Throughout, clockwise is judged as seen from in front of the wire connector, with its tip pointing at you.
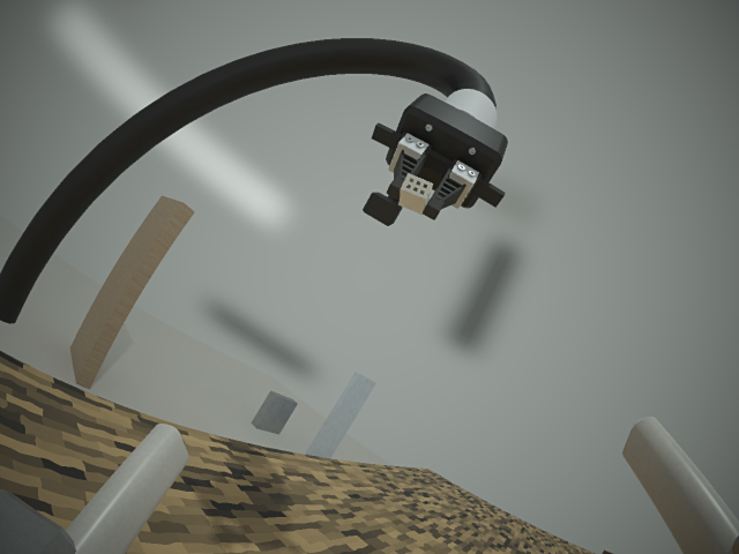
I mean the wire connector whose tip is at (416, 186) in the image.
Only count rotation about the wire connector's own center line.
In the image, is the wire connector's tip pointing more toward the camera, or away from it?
toward
